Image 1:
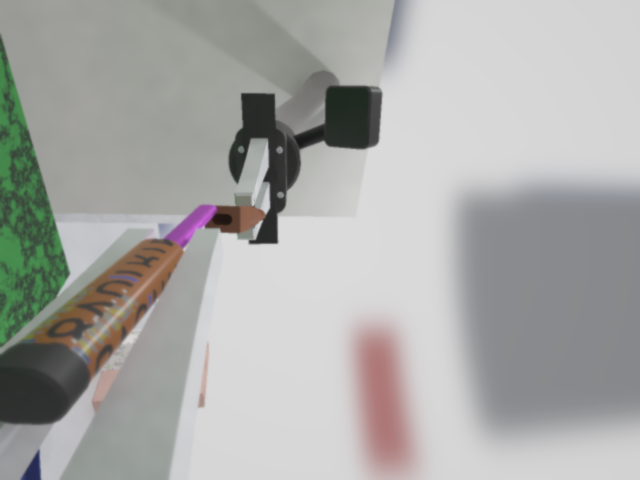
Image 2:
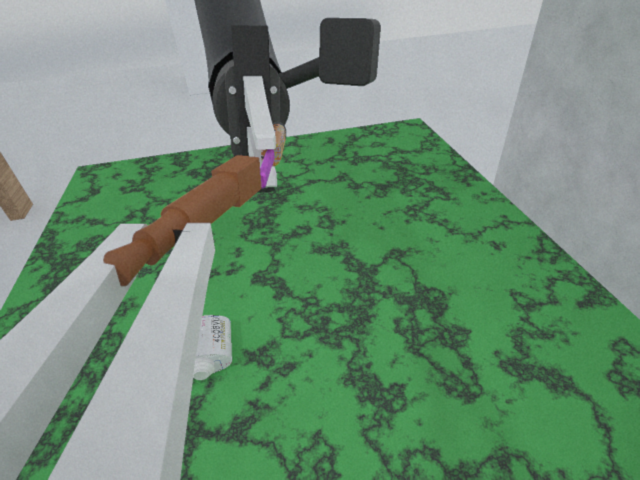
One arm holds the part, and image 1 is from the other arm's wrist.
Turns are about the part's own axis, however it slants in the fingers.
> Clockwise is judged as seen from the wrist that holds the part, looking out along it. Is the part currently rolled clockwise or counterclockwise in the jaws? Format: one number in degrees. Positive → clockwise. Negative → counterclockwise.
0
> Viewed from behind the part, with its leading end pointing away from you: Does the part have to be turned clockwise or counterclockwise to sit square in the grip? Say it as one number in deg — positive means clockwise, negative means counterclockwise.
0
